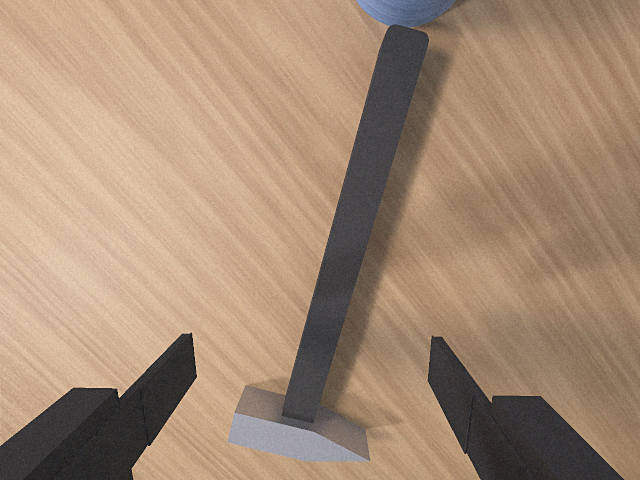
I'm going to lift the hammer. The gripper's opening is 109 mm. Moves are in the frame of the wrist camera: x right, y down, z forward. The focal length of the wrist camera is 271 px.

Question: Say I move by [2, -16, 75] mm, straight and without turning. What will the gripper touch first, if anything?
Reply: The table

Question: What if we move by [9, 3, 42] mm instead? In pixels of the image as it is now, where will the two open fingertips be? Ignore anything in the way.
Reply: [240, 330] and [416, 332]

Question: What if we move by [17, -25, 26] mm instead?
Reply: [245, 290] and [440, 292]

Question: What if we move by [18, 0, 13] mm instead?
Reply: [240, 344] and [453, 347]

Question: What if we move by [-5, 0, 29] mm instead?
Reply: [208, 333] and [399, 335]

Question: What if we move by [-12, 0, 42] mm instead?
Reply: [205, 326] and [381, 328]

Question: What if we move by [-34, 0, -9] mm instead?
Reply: [107, 364] and [358, 368]

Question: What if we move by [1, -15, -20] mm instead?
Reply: [172, 338] and [452, 342]
